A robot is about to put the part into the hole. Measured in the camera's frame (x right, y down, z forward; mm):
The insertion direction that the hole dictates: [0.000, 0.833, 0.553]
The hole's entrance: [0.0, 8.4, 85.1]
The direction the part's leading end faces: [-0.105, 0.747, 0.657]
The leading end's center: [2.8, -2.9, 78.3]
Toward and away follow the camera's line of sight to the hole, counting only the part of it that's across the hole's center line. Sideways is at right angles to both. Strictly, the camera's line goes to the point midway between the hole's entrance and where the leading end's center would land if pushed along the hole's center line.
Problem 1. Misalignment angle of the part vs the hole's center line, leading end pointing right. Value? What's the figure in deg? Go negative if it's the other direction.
-6
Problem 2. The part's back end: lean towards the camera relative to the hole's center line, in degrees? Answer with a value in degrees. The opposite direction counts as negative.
+8
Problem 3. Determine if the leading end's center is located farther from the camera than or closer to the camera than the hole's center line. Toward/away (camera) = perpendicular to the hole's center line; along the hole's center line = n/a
farther
